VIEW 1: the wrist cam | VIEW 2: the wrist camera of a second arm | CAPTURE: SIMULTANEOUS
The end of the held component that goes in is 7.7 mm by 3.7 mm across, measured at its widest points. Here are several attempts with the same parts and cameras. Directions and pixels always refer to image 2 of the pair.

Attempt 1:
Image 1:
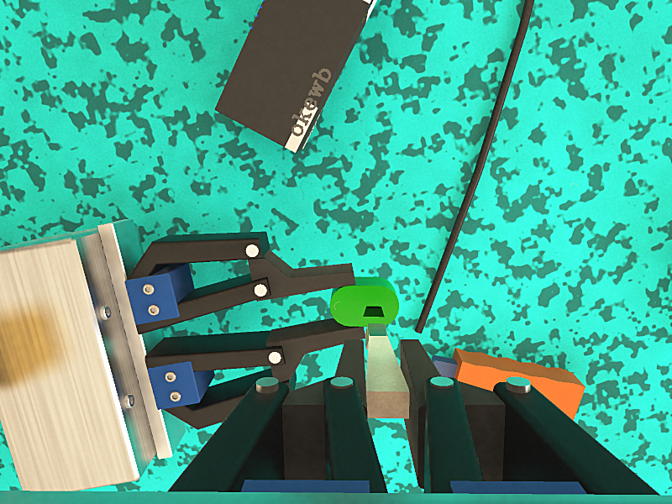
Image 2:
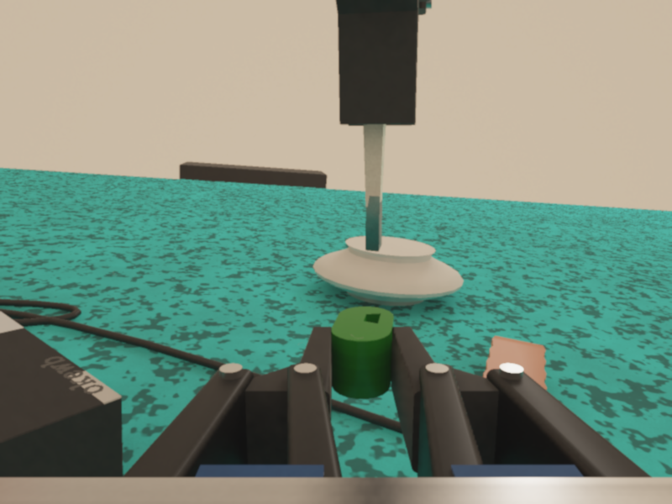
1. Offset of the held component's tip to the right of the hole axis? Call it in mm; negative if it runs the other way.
0
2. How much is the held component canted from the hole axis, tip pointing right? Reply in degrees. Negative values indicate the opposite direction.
0
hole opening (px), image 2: (372, 318)
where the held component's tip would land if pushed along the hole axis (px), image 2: (372, 318)

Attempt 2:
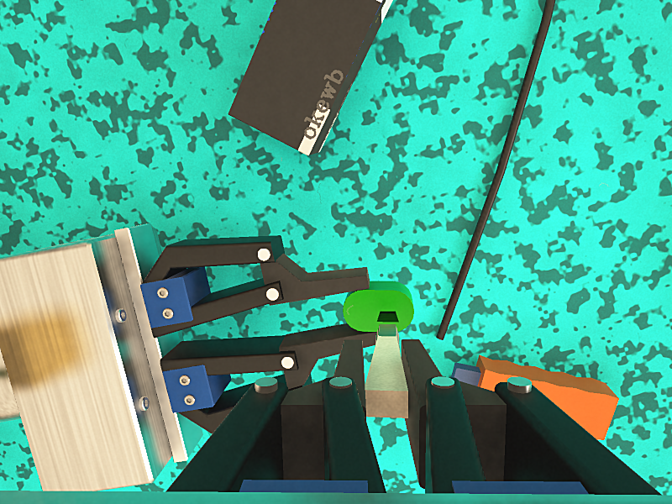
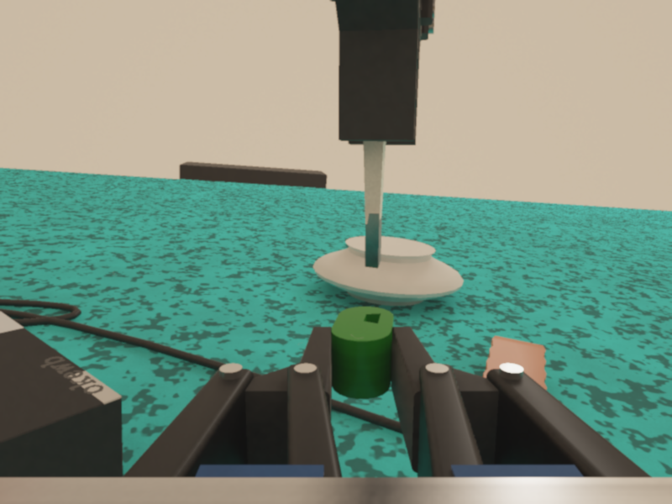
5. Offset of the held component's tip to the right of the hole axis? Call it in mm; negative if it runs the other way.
0
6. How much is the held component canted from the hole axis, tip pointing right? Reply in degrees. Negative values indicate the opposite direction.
0
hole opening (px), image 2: (372, 318)
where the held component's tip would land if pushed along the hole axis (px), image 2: (372, 318)

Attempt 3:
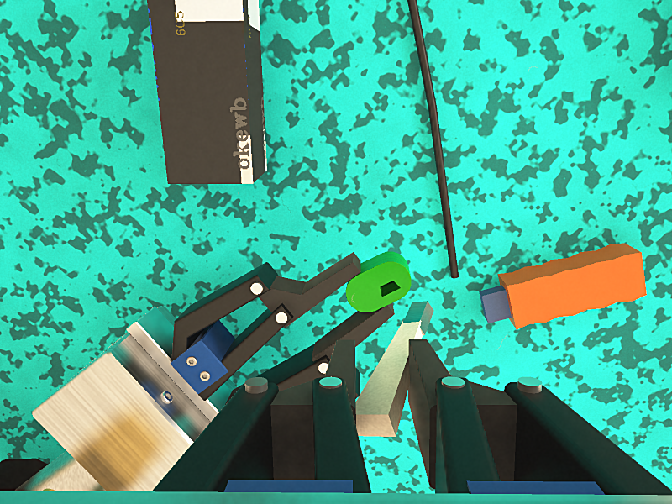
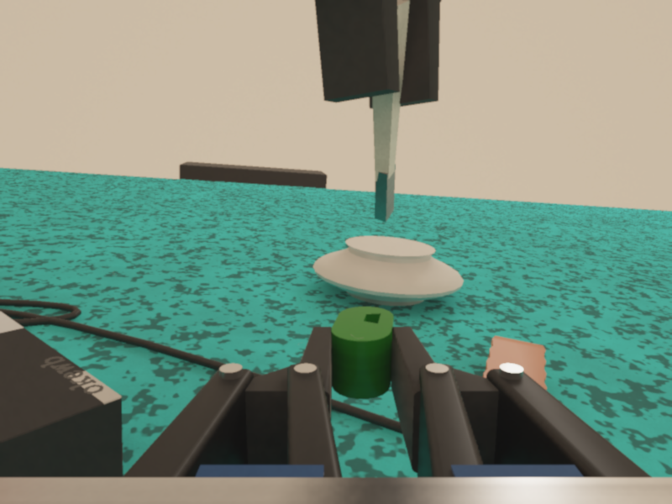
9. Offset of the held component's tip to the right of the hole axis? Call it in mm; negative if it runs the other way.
3
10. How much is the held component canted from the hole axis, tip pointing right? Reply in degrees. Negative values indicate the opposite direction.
-1
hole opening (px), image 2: (372, 318)
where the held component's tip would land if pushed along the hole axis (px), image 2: (382, 306)

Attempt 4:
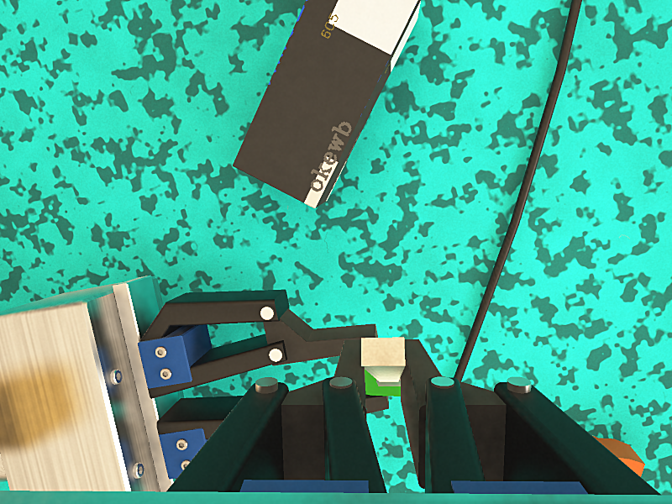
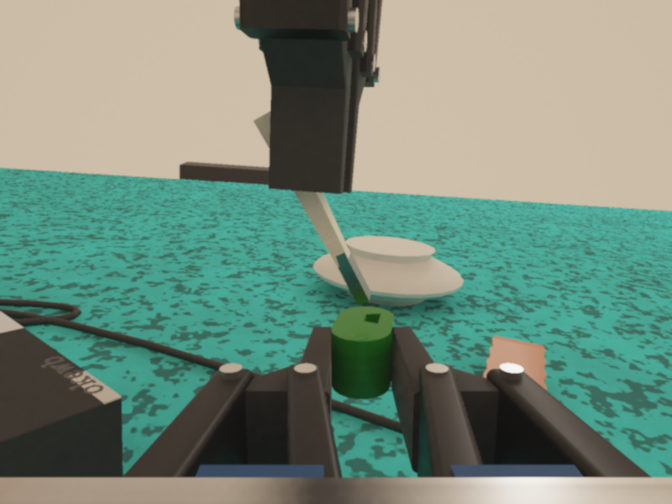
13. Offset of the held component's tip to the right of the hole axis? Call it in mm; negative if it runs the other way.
-2
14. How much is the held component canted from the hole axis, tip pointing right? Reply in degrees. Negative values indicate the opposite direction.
27
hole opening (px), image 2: (372, 318)
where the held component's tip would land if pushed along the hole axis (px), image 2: (364, 320)

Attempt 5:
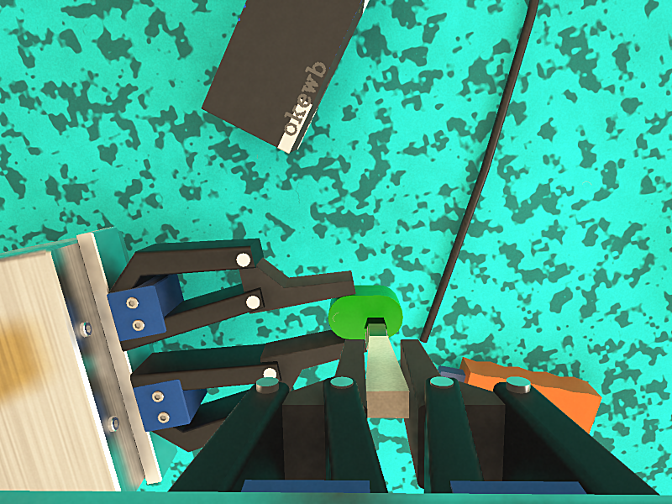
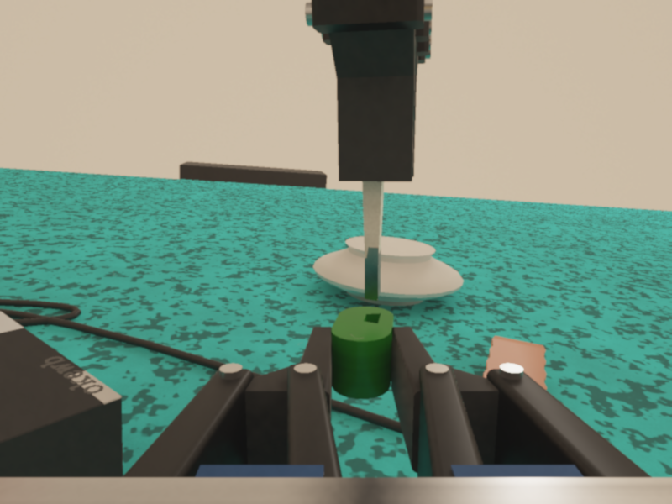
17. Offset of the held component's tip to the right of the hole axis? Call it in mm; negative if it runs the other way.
0
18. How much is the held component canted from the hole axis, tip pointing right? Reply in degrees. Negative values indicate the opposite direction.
0
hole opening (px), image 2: (372, 318)
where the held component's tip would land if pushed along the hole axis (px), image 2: (372, 318)
